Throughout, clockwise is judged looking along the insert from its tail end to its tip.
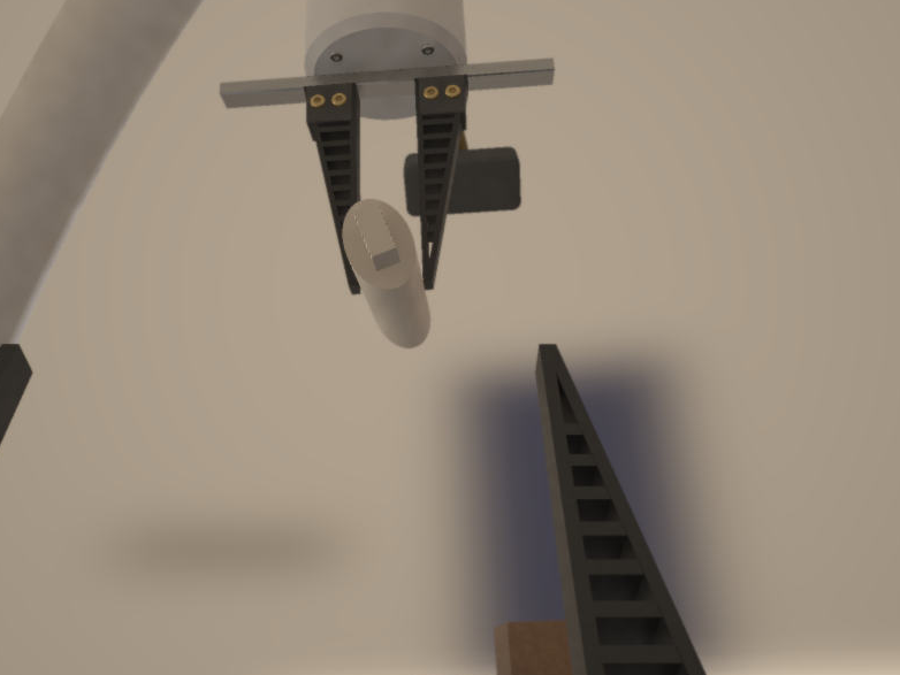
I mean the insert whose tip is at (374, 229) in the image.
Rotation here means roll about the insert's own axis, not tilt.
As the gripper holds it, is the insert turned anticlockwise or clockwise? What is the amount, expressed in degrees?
clockwise, 20 degrees

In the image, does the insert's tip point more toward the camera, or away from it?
toward

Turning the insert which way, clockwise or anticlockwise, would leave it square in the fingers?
anticlockwise
